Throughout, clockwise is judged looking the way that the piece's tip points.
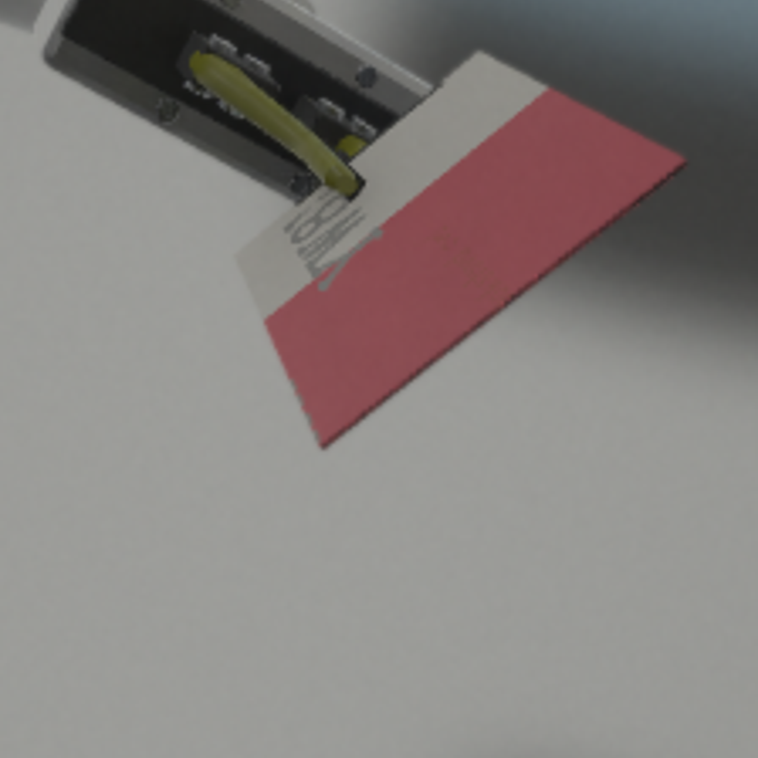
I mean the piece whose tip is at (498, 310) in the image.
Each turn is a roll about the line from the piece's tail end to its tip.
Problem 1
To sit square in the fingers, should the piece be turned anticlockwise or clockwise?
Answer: Clockwise
